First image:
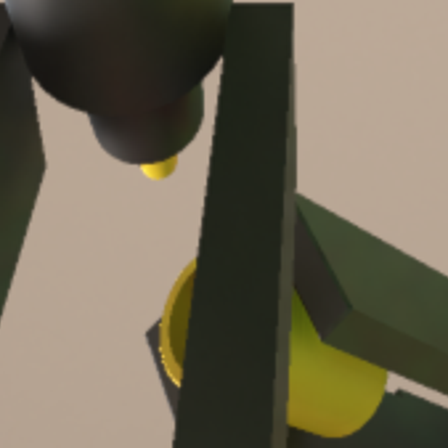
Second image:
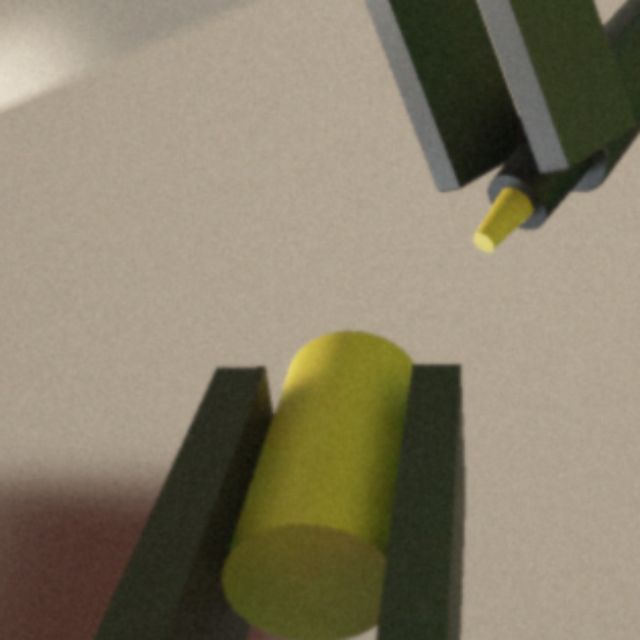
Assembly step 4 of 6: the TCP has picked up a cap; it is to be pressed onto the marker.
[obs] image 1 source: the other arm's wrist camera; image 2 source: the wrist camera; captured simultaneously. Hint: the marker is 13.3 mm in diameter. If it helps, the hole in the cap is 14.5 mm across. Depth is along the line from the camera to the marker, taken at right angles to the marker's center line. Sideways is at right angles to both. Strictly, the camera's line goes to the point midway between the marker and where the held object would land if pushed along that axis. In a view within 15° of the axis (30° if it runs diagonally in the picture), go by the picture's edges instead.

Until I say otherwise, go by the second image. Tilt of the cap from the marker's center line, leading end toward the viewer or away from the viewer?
Away

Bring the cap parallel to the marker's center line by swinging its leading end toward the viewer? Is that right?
Yes

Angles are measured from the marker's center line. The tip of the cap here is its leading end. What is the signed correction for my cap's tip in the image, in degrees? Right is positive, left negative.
19°

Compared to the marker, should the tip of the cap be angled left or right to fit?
Right.

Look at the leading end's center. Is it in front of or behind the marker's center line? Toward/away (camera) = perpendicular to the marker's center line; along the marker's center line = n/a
In front

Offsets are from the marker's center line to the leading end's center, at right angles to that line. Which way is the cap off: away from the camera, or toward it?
toward
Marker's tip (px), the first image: (159, 162)
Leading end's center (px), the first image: (210, 314)
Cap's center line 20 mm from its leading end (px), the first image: (297, 350)
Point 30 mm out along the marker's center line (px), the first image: (183, 274)
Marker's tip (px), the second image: (483, 242)
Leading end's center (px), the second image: (355, 382)
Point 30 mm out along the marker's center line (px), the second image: (373, 375)
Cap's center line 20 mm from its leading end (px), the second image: (329, 502)
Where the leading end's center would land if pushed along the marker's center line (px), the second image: (487, 225)
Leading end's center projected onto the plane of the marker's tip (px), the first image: (186, 191)

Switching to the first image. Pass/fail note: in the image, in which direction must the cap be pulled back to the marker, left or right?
Left

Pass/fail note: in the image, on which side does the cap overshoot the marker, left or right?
Right

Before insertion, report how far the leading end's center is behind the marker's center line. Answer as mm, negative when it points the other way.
-4.2

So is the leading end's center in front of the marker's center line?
Yes
